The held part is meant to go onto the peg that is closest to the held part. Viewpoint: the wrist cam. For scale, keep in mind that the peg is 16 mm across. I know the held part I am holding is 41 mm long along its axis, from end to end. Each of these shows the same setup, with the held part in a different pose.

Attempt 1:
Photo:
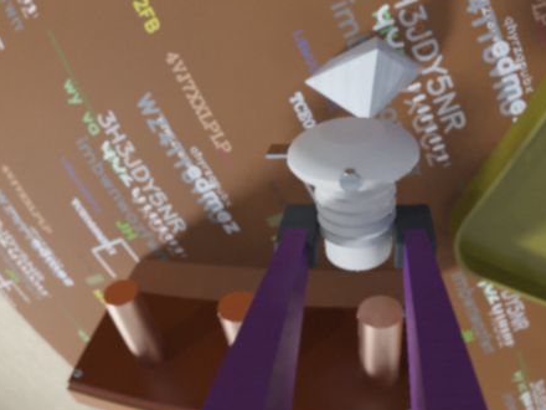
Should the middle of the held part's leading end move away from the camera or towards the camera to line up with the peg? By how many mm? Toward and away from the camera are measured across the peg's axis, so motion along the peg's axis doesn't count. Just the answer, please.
towards, 1 mm
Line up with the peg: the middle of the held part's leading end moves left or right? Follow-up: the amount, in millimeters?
right, 7 mm
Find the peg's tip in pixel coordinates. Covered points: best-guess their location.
(380, 311)
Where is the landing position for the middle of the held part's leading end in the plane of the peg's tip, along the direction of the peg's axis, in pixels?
(360, 309)

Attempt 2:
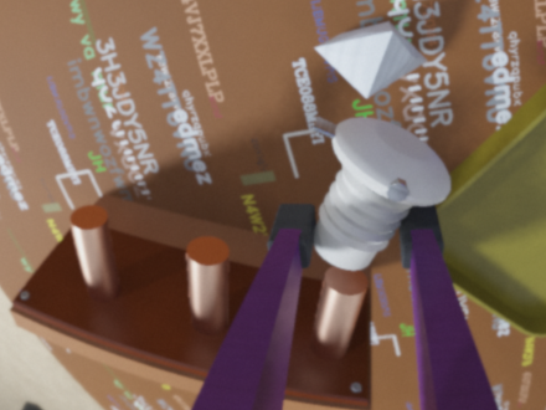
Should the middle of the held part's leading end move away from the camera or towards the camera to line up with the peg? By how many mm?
away, 10 mm
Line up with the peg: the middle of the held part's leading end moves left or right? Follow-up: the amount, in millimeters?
right, 4 mm
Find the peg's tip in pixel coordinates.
(346, 279)
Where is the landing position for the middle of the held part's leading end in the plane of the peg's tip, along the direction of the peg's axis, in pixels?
(329, 294)

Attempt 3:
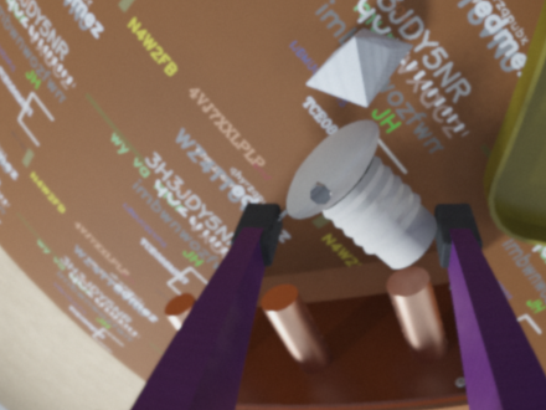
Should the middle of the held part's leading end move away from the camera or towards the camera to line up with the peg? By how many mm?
away, 11 mm
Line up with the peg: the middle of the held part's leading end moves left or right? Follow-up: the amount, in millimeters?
left, 6 mm
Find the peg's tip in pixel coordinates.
(407, 281)
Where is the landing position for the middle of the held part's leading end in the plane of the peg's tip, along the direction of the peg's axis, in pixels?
(429, 297)

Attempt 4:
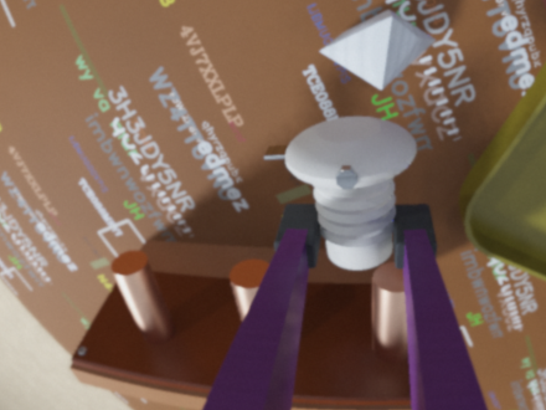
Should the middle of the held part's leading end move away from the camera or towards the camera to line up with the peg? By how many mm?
away, 6 mm
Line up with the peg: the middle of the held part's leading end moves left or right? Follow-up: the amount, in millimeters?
right, 12 mm
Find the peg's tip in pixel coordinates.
(395, 276)
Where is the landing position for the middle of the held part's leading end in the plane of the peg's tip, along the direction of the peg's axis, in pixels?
(361, 288)

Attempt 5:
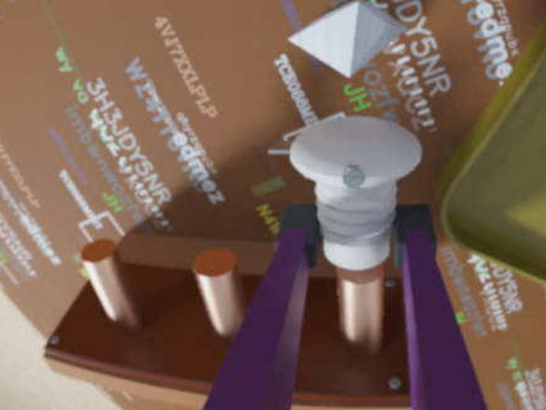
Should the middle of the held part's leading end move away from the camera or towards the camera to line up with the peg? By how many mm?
away, 4 mm
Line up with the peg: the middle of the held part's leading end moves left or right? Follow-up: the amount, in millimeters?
right, 1 mm
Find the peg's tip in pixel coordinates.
(360, 268)
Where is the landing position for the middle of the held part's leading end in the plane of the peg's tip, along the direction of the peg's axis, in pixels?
(357, 277)

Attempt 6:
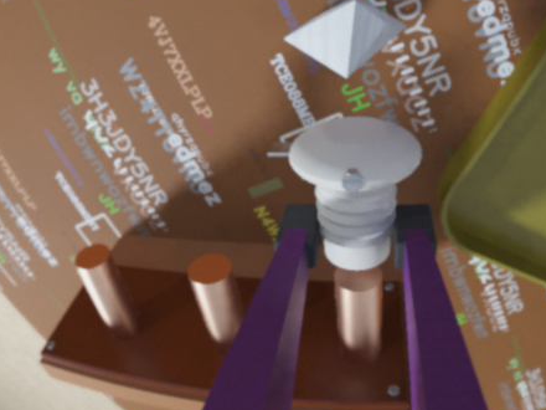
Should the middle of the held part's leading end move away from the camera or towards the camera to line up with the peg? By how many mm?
0 mm
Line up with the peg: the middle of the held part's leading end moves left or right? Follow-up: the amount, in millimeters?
0 mm
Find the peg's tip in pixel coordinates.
(358, 275)
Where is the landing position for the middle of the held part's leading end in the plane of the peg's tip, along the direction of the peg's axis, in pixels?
(358, 275)

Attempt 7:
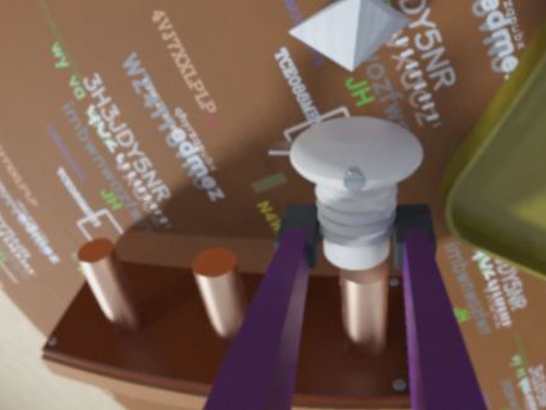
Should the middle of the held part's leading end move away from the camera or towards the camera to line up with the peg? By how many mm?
away, 1 mm
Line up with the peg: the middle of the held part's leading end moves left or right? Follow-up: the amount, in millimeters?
right, 2 mm
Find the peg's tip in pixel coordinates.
(364, 267)
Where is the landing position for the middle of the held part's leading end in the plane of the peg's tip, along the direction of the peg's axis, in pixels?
(357, 270)

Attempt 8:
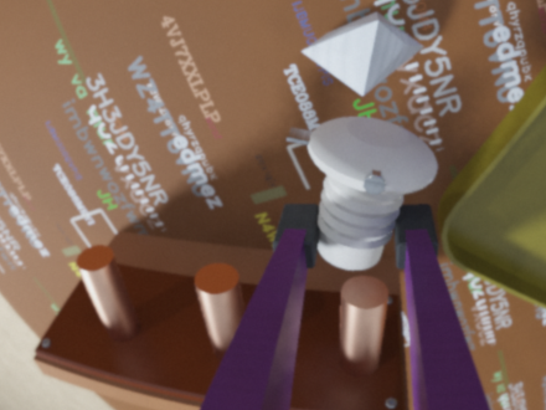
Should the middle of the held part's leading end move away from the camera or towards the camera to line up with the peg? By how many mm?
towards, 1 mm
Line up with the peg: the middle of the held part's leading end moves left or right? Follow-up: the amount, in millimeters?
right, 6 mm
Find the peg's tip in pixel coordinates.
(365, 291)
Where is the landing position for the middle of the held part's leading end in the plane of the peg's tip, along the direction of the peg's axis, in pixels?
(347, 288)
